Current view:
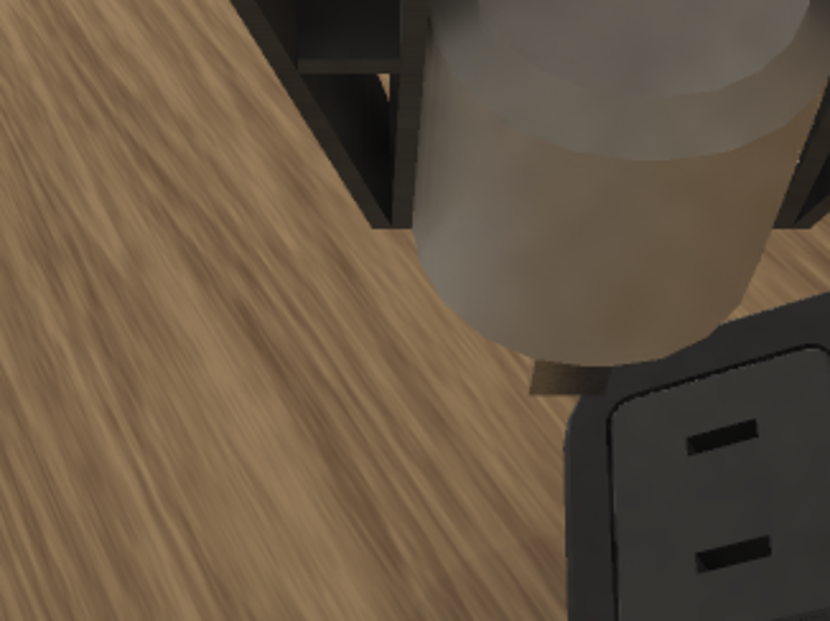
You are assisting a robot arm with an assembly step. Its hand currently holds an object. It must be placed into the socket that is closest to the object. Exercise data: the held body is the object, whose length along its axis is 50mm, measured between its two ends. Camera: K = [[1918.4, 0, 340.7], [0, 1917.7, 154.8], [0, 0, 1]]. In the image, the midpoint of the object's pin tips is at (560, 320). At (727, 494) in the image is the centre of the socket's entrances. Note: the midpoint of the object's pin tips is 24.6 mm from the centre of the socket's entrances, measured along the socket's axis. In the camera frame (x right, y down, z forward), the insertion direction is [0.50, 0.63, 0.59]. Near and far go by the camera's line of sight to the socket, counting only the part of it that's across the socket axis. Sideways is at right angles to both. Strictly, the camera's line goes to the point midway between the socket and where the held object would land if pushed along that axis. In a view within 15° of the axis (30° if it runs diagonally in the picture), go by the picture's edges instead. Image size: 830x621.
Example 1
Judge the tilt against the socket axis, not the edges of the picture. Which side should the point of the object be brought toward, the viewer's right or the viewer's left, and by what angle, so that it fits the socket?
The viewer's right, 21°

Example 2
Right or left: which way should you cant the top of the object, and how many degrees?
Left, 21 degrees

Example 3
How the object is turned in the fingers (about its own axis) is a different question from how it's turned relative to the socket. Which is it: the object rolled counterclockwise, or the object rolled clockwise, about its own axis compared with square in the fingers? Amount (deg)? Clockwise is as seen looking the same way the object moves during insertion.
0 degrees

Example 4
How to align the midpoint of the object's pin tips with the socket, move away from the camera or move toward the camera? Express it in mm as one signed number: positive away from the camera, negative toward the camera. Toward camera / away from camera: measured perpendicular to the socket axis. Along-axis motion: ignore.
-5.2

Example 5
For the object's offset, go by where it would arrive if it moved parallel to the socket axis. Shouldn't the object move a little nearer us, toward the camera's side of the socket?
Yes

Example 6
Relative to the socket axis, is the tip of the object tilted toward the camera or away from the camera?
away

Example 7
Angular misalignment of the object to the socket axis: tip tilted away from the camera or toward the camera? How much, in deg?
27 degrees away

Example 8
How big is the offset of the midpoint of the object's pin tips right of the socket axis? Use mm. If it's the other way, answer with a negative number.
-2.6

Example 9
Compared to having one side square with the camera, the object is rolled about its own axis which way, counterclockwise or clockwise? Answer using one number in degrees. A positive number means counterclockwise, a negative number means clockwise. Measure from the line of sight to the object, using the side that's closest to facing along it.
+14
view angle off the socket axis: 39 degrees
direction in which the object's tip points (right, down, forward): [0.00, 0.53, 0.85]
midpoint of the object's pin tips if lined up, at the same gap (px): (612, 337)
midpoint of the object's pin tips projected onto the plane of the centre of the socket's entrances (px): (676, 474)
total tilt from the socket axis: 33 degrees
